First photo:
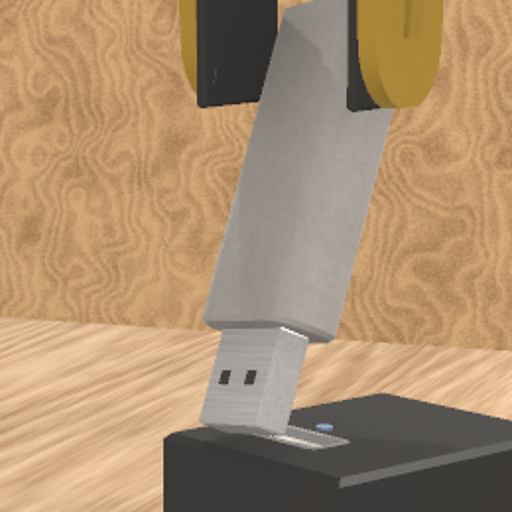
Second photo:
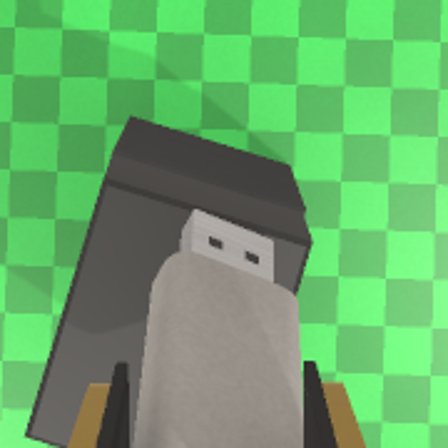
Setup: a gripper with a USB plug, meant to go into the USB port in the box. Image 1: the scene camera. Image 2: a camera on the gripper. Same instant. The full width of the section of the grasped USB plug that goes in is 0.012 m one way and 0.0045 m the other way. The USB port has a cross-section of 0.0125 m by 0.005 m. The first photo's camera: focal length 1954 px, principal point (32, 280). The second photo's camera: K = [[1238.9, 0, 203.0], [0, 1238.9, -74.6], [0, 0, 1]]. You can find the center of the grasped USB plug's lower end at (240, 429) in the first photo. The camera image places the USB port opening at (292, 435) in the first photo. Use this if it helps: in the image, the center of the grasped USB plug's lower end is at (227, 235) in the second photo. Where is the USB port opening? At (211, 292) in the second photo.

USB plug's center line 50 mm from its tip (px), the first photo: (342, 36)
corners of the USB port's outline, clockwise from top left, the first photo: (242, 429), (272, 423), (344, 441), (313, 448)
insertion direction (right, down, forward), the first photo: [0.02, 0.99, 0.15]
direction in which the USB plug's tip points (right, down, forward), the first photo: [-0.27, 0.95, -0.18]
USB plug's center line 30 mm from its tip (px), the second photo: (221, 400)
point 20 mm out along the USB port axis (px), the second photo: (211, 336)
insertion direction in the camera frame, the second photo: [0.01, 0.02, 1.00]
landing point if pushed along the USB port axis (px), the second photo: (227, 232)
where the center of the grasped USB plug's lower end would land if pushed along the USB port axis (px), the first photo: (240, 447)
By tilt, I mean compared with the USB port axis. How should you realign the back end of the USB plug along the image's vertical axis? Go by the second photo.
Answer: Tilt it up
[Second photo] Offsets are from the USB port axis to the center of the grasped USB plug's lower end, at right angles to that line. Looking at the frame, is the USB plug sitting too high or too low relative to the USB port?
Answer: Too high
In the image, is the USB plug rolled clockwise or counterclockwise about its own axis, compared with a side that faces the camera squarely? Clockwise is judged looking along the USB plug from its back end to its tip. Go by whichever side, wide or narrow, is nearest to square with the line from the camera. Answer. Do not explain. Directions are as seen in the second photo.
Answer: clockwise
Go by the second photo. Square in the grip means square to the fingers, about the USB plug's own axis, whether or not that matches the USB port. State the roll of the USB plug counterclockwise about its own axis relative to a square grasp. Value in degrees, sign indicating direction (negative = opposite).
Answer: -25.5
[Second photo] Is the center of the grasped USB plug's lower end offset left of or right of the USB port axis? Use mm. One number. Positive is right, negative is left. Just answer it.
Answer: 2.2
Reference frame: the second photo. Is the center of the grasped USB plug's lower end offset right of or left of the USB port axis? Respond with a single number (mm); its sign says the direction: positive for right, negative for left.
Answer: 2.2
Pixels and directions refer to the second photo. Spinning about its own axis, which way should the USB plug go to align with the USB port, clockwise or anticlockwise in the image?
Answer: It should go anticlockwise.
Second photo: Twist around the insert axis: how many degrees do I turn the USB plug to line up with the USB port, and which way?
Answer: 8.4°, counterclockwise
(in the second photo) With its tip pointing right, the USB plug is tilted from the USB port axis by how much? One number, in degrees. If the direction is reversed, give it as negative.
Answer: 1.9
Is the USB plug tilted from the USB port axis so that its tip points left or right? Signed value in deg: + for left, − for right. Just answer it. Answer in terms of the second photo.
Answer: -1.9
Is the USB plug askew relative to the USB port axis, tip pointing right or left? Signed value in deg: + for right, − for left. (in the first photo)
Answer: -14.3
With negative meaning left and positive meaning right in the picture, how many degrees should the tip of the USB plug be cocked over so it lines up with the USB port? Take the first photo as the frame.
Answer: 14.3°
